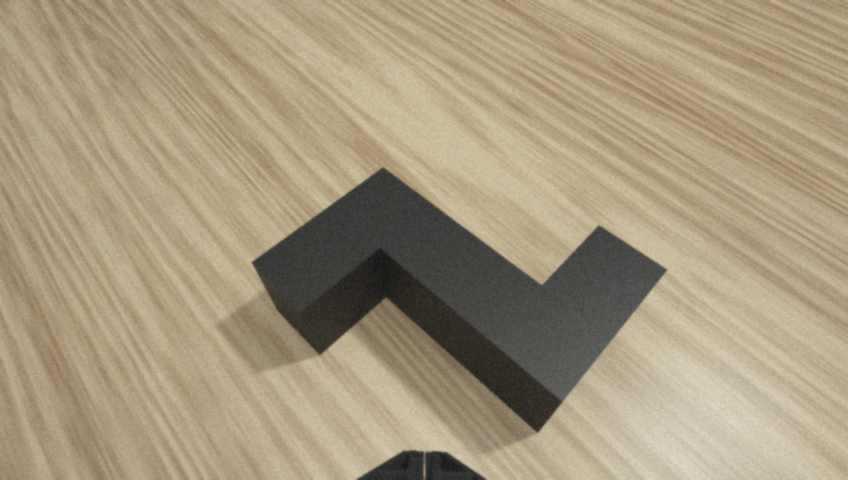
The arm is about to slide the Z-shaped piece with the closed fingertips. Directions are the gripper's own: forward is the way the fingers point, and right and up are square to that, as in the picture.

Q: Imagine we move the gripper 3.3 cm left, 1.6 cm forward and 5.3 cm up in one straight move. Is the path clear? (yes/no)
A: no

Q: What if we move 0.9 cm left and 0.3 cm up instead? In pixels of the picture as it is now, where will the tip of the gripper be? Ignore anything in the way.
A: (391, 444)
